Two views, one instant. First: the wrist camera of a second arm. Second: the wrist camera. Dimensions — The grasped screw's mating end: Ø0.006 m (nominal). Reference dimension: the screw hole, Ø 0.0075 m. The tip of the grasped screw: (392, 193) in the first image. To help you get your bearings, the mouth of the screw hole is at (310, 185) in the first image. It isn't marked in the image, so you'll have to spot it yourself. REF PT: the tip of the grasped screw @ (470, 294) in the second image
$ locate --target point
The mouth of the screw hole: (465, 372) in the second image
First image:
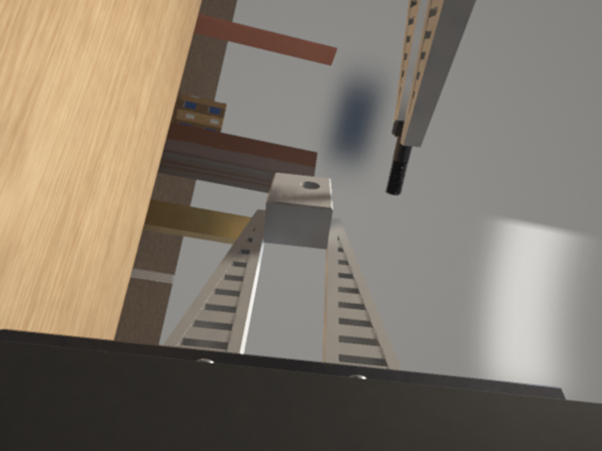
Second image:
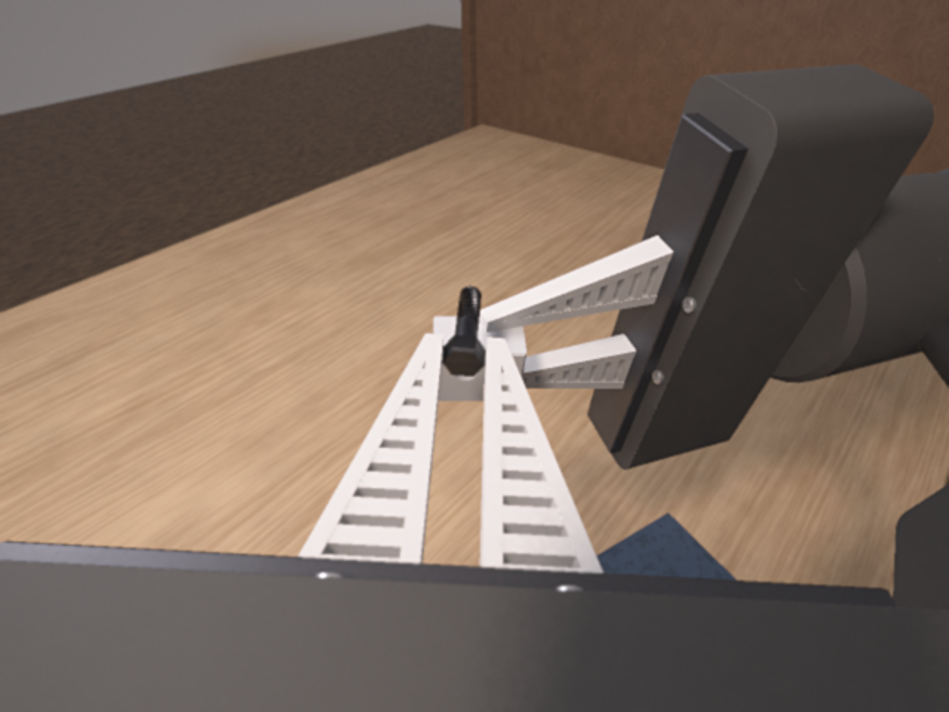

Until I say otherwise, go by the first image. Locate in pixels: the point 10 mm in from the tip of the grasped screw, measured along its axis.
(399, 167)

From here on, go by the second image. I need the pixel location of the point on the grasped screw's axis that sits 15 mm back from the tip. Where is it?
(466, 332)

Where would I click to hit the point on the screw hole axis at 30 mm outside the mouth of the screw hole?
(468, 455)

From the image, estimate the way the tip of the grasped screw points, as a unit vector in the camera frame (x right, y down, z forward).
[0.07, -0.70, 0.71]

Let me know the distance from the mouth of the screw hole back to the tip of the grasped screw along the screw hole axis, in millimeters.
0 mm

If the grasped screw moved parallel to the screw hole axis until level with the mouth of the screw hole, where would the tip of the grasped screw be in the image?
(470, 293)

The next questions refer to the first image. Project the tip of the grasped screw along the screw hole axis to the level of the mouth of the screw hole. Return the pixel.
(392, 194)

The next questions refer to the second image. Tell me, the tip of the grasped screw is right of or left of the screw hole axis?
right

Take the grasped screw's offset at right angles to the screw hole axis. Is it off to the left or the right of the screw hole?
right

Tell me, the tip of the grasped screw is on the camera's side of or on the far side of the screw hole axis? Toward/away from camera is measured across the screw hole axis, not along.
camera's side

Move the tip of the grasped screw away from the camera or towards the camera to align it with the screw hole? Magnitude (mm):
away, 31 mm

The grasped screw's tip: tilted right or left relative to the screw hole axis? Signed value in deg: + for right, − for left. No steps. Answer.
6.0
